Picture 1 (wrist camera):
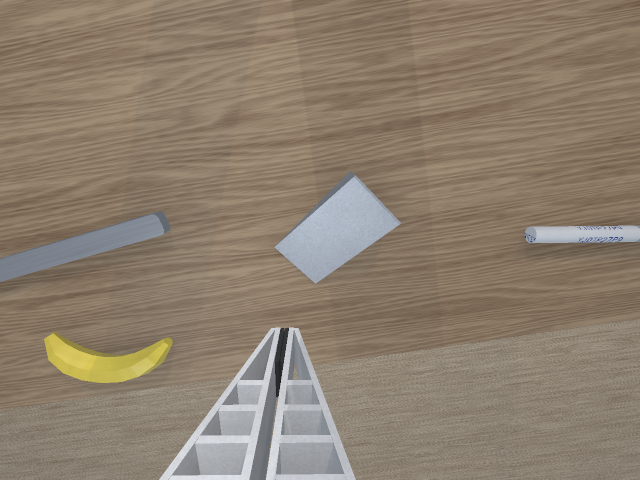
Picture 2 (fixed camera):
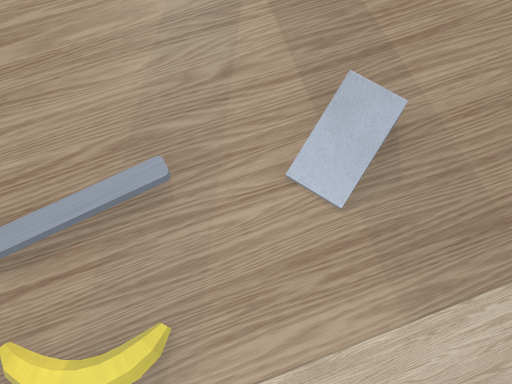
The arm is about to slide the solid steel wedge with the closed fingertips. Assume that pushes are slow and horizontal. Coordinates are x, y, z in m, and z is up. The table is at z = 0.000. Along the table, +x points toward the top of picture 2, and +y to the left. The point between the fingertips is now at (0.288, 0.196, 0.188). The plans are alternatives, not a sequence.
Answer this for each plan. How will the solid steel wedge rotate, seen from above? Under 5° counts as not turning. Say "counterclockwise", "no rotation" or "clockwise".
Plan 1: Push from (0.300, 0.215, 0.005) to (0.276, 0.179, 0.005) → counterclockwise
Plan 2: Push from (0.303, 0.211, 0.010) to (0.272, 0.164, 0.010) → counterclockwise
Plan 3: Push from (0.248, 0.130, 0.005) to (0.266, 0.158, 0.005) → clockwise
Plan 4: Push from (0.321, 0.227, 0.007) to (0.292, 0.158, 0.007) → no rotation
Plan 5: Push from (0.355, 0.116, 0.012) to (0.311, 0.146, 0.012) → no rotation
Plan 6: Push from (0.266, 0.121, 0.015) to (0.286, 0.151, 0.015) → no rotation
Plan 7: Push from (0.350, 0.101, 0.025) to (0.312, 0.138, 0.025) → no rotation
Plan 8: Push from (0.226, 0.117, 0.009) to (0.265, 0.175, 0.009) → clockwise
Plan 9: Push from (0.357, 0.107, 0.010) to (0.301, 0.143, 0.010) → clockwise
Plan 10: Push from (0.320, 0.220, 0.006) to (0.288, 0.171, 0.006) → counterclockwise
